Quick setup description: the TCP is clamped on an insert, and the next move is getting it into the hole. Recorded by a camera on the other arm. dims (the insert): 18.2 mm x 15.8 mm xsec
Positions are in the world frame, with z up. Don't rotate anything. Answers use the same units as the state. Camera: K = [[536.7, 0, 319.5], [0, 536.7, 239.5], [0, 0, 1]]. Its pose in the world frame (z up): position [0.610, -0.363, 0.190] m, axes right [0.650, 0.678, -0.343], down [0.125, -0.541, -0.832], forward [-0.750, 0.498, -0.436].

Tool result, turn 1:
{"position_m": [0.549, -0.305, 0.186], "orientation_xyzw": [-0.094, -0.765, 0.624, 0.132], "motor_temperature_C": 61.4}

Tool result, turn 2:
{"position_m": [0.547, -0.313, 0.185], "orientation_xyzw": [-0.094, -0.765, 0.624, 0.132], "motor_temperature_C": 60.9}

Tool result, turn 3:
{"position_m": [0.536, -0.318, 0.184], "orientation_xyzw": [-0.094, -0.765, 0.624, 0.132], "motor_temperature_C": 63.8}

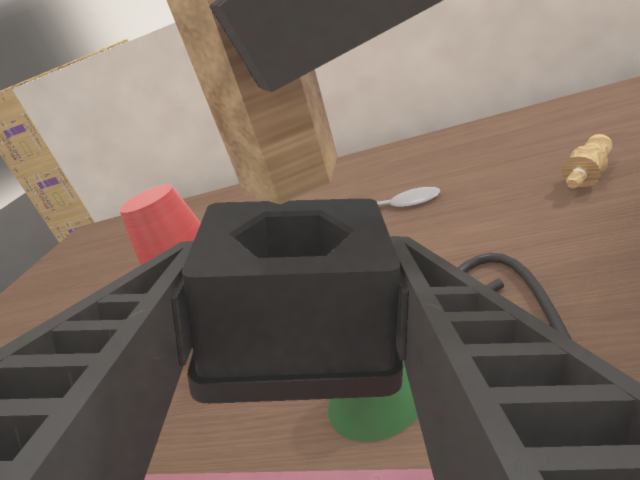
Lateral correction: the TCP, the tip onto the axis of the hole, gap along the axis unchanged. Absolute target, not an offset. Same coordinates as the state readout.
[0.538, -0.320, 0.184]
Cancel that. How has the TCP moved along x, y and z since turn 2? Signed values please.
[-0.011, -0.005, -0.001]
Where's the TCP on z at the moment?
0.184 m
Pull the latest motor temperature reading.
63.8 C
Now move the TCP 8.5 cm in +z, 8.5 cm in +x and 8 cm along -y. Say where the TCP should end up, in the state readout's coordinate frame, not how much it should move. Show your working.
Now at [0.536, -0.318, 0.184]
Move by [0.085, -0.080, 0.085]
x: 0.536 + 0.085 = 0.621
y: -0.318 - 0.080 = -0.398
z: 0.184 + 0.085 = 0.269
Answer: [0.621, -0.398, 0.269]
